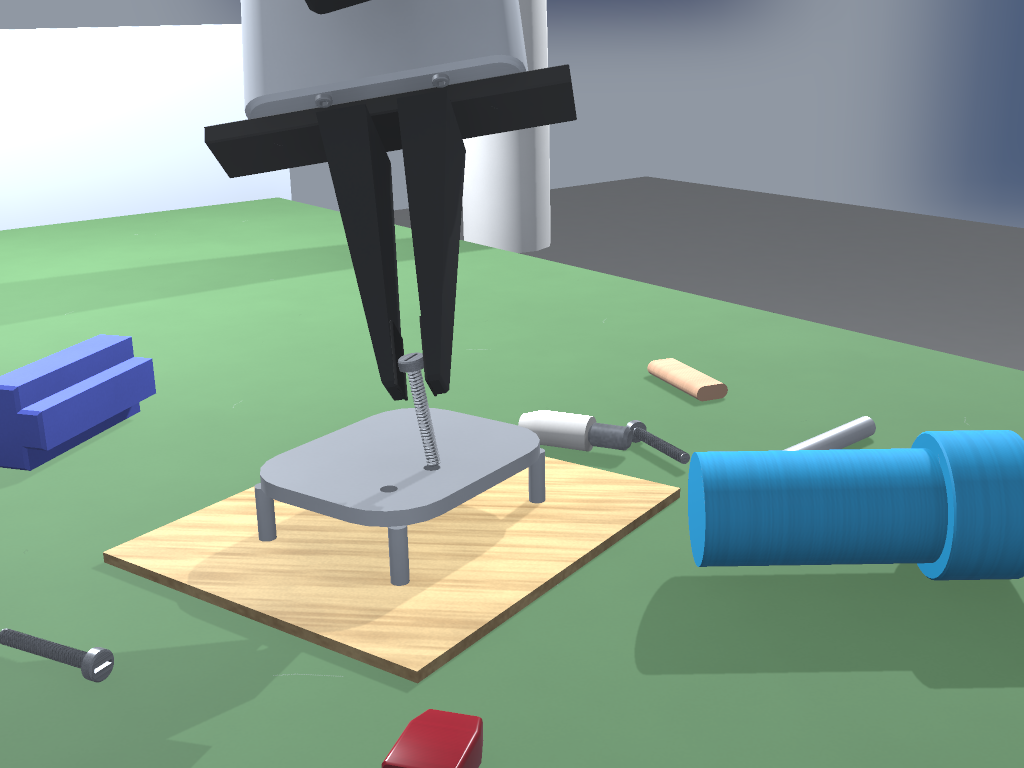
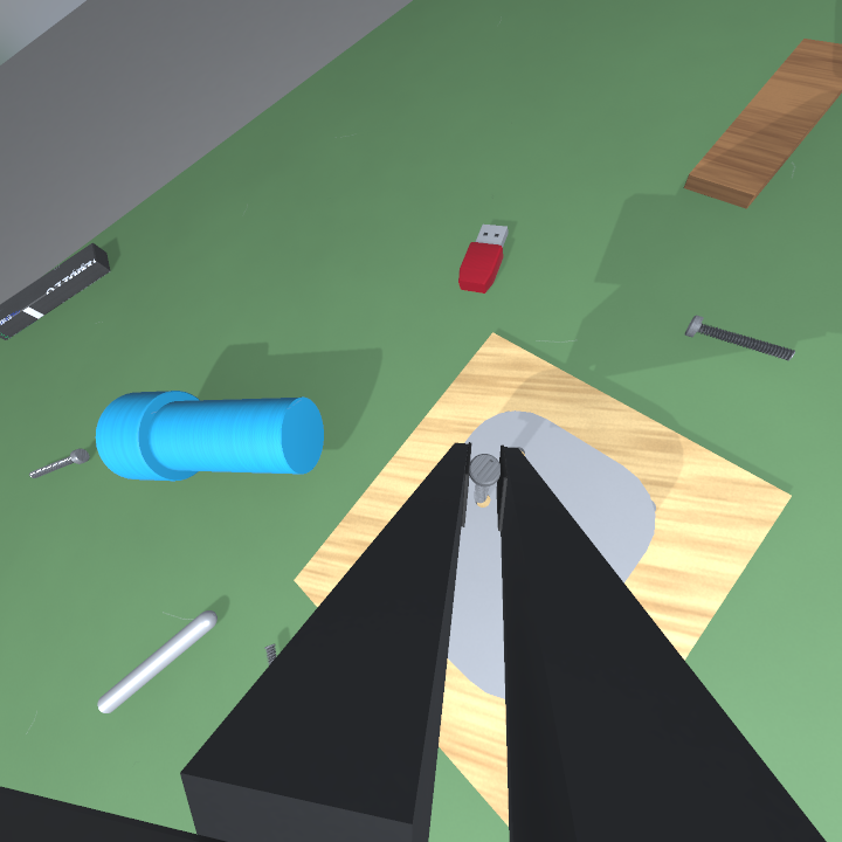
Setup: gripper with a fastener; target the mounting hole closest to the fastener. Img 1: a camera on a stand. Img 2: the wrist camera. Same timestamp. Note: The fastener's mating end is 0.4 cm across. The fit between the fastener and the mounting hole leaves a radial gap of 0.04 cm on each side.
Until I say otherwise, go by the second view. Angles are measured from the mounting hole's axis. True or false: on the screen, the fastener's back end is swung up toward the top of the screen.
True

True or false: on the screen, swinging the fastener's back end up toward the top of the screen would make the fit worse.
True

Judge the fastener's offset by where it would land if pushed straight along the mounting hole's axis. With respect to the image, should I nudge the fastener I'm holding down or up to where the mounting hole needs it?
down

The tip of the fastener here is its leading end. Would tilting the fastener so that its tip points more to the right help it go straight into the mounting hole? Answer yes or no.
yes
